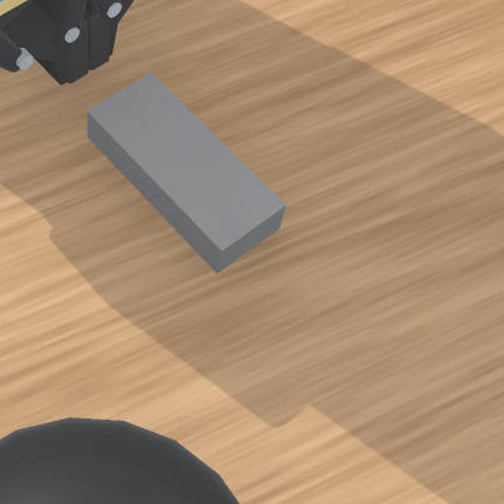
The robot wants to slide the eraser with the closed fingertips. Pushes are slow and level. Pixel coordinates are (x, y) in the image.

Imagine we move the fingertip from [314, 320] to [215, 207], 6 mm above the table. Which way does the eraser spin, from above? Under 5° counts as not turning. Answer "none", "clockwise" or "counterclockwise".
none
